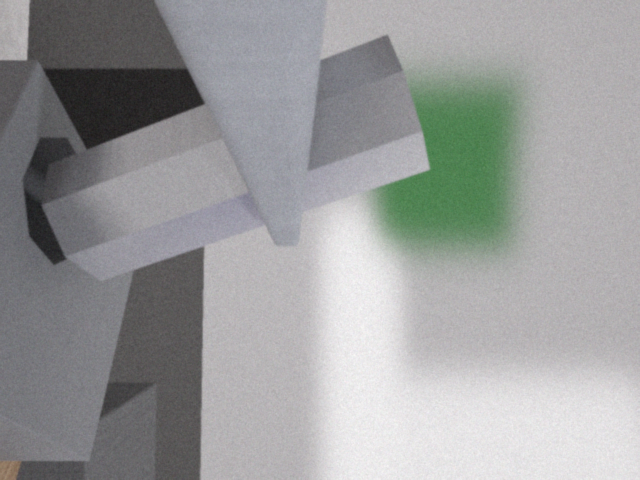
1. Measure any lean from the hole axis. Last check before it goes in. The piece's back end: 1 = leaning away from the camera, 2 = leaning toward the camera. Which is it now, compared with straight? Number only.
2

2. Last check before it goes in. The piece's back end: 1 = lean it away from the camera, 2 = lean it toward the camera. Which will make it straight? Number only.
1

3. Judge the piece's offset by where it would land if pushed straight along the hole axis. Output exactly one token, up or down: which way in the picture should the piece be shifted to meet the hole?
up

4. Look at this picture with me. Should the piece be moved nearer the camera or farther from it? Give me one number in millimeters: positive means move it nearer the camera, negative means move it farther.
+1.1 mm

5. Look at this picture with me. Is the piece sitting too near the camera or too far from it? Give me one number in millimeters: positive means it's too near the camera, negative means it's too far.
-1.1 mm

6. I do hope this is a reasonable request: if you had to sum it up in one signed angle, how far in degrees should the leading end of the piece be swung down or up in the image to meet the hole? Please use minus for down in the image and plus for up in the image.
+18°
